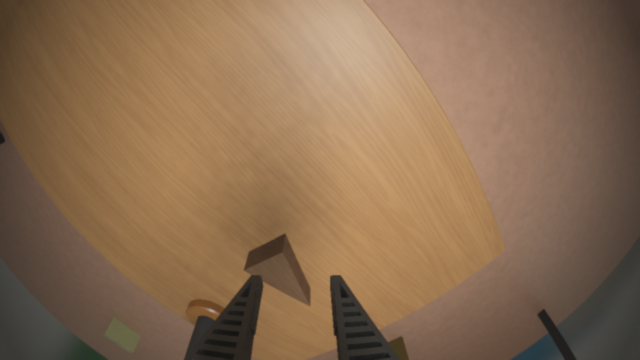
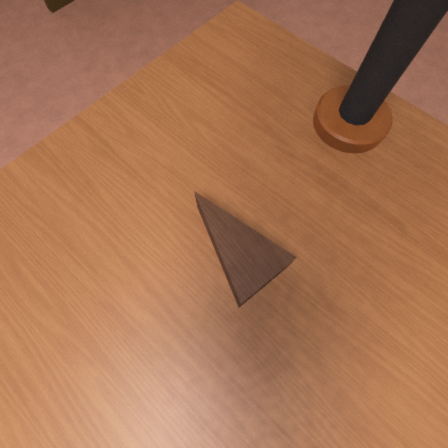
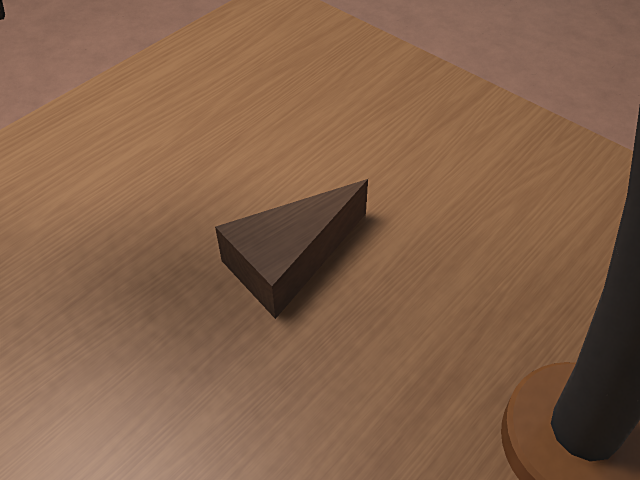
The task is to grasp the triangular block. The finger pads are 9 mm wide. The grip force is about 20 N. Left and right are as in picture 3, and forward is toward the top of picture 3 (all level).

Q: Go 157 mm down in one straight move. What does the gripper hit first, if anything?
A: Nothing
